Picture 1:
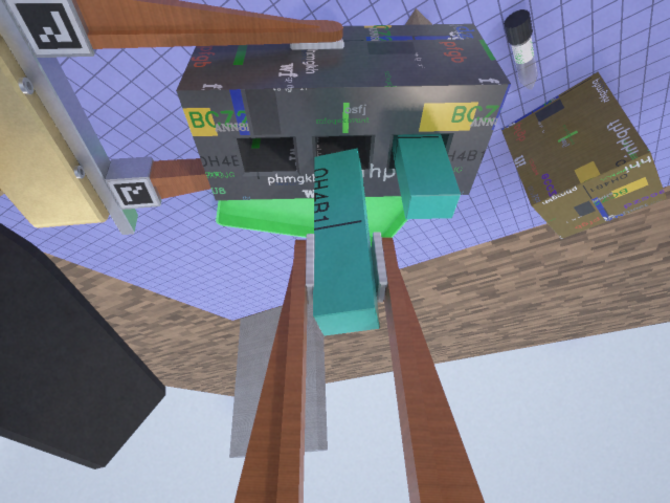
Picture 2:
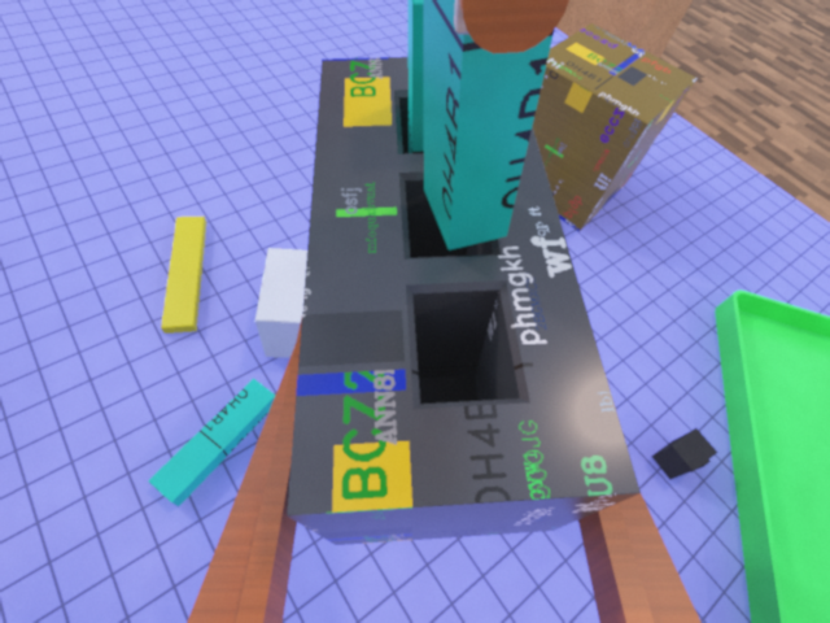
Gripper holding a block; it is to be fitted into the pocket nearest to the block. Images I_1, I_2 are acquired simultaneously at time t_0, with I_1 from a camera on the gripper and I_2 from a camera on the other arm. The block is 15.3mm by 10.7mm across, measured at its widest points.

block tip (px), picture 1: (338, 164)
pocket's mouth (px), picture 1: (343, 155)
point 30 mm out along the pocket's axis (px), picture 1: (347, 217)
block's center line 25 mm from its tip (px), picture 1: (341, 213)
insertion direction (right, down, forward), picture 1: [-0.03, -0.79, 0.61]
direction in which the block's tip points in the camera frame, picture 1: [-0.03, -0.77, 0.63]
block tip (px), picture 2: (463, 212)
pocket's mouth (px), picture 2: (446, 211)
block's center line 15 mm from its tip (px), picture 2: (470, 144)
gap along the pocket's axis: 1 mm
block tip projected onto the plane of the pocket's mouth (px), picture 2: (463, 217)
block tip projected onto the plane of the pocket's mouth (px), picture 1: (338, 162)

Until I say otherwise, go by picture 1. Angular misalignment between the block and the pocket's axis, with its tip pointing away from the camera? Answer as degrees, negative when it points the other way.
1

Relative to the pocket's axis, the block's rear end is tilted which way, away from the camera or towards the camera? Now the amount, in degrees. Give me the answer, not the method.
1° towards

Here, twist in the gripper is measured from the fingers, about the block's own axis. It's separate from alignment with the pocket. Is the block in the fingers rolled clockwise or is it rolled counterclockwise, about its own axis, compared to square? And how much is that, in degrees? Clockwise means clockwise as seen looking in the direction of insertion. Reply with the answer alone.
12° counterclockwise

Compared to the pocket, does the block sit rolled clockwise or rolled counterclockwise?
counterclockwise

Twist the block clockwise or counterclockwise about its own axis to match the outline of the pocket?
clockwise

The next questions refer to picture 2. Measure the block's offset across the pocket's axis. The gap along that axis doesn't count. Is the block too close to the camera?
Yes.

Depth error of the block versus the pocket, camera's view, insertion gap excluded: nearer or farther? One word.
nearer
